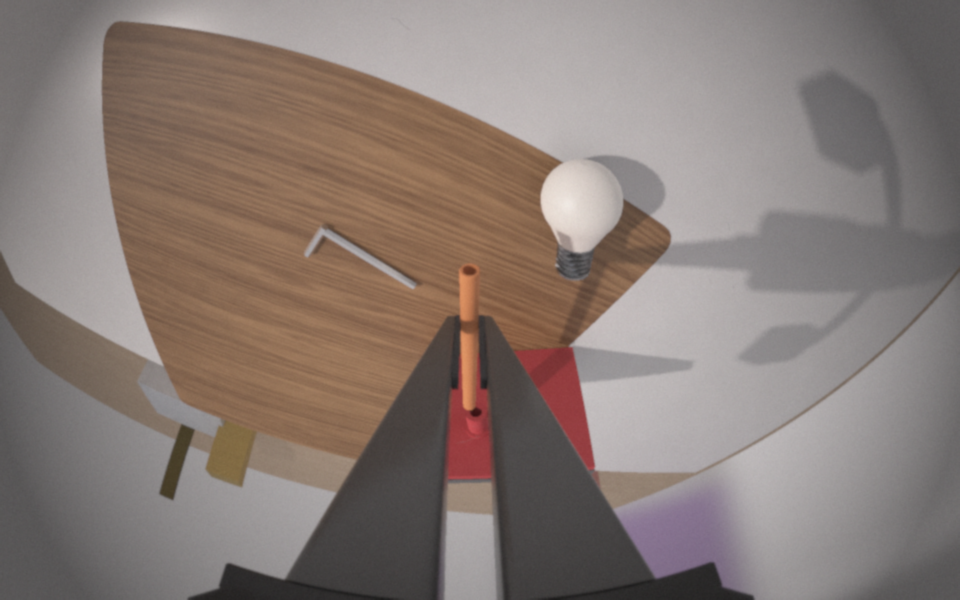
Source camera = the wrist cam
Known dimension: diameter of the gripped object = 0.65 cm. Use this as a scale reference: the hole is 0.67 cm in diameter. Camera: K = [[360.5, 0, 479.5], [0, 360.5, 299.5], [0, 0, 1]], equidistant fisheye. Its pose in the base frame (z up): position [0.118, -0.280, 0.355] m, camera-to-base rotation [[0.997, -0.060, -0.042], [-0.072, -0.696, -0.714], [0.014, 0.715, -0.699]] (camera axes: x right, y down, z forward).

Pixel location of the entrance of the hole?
(475,411)
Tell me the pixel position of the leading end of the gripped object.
(469,404)
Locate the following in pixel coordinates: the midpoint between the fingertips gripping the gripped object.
(469,319)
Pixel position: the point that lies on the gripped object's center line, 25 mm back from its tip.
(469,382)
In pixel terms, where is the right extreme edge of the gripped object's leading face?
(475,403)
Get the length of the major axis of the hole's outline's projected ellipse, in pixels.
13
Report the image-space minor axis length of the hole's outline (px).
11
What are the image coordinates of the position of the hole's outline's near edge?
(476,417)
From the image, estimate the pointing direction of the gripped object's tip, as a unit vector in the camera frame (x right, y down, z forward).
[-0.02, 0.66, 0.75]
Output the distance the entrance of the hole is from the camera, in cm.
19.6 cm
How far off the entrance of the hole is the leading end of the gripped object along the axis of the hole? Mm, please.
4.1 mm
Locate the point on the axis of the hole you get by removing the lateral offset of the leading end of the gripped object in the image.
(475,408)
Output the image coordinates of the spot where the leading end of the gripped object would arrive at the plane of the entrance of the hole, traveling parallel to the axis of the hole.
(470,408)
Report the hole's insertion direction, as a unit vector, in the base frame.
[0.00, -1.00, 0.00]
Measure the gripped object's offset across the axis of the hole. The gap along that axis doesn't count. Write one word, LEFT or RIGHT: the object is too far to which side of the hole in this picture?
LEFT
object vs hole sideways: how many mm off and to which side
2.6 mm, left
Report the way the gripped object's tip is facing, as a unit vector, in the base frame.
[-0.10, -0.99, -0.05]
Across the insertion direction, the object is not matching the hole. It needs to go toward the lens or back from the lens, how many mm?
Toward the lens, 2.7 mm.
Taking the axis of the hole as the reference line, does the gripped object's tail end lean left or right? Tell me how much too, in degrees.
5° right
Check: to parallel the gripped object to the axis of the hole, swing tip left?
No
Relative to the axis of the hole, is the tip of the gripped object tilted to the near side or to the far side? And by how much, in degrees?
4° to the far side
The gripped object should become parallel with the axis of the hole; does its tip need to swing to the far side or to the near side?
Near side
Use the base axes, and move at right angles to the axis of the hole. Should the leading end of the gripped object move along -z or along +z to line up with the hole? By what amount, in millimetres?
2.2 mm +z
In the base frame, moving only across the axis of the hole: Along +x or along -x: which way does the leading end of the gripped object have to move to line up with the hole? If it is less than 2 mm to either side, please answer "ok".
+x
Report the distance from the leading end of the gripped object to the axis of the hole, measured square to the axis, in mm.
3.8
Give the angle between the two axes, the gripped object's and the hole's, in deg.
6
